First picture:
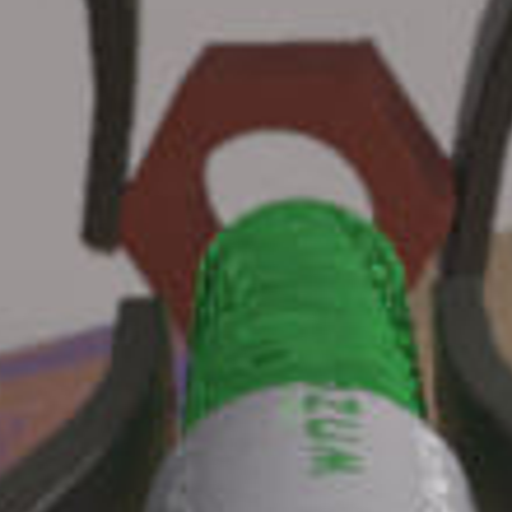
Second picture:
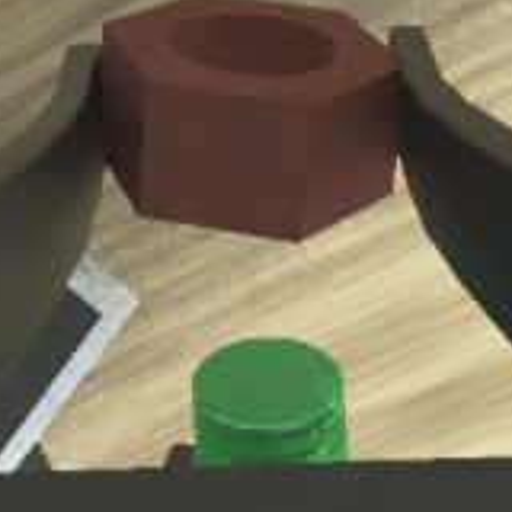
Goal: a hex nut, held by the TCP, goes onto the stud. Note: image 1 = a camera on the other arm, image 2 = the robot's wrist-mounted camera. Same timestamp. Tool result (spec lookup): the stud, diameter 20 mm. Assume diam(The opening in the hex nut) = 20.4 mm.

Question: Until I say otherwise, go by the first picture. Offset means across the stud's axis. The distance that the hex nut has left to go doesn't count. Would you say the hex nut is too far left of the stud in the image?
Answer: Yes
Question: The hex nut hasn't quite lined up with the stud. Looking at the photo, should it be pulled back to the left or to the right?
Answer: It should be pulled back to the right.
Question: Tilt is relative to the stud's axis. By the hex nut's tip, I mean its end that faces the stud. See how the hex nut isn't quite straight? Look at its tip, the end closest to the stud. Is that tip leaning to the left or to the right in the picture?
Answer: Left
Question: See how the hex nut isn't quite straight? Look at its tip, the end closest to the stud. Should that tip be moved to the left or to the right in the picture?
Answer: Right
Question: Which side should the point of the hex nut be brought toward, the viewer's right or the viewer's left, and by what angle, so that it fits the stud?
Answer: The viewer's right, 8°
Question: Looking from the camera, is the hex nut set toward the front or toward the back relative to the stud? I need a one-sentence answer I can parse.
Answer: It is set toward the back.
